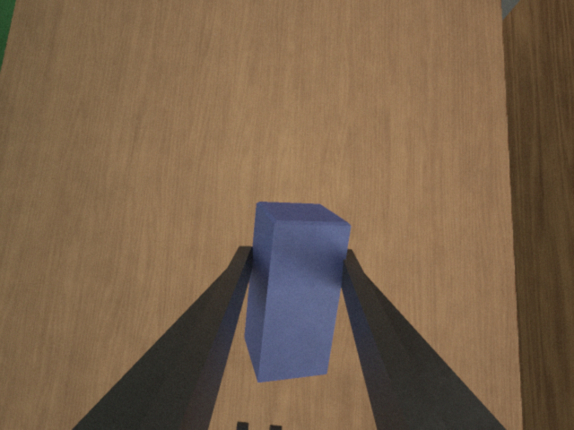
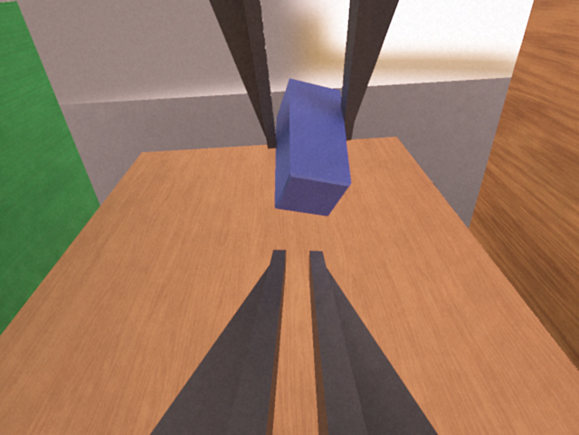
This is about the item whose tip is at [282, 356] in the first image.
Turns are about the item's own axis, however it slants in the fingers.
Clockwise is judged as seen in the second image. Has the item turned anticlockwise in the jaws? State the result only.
no
